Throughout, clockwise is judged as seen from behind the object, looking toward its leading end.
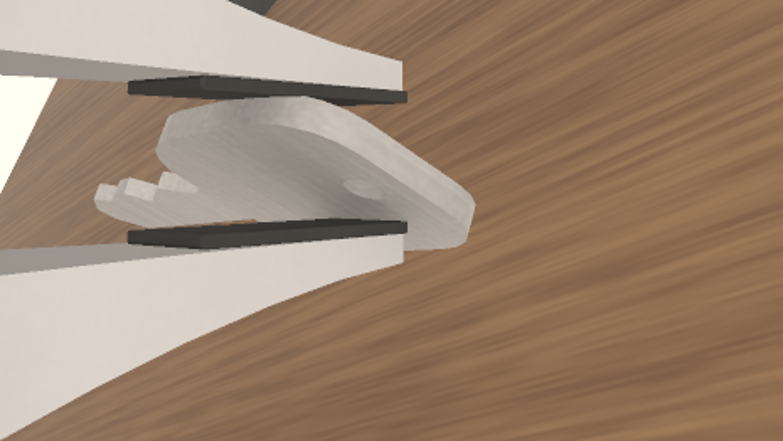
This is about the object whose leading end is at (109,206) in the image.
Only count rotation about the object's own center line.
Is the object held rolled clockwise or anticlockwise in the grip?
clockwise

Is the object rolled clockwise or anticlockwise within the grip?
clockwise
